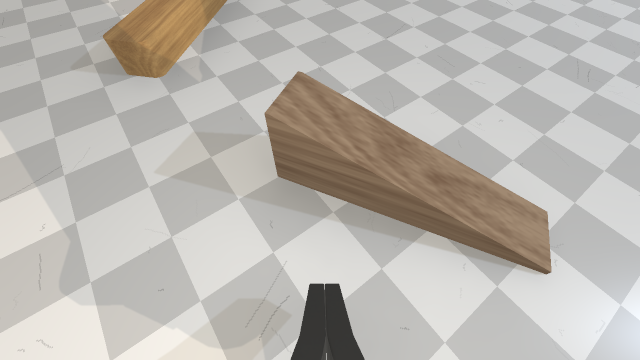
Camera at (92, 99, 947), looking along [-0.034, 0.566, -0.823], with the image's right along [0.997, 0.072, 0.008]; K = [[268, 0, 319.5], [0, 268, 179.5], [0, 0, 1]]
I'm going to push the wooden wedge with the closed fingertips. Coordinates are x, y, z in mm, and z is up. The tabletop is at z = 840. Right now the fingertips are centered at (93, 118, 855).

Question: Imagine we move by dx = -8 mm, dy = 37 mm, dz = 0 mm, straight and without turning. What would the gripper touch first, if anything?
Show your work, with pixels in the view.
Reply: Path of the gripper's tip: (324, 296) to (309, 197)
Height above the table: 15 mm to 15 mm
Nothing is in the way.
Answer: Nothing
